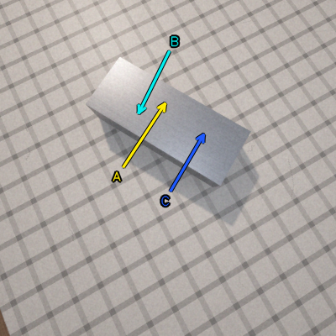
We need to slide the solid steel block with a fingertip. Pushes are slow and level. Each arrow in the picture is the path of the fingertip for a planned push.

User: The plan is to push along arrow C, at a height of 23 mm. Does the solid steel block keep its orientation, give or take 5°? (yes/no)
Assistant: no
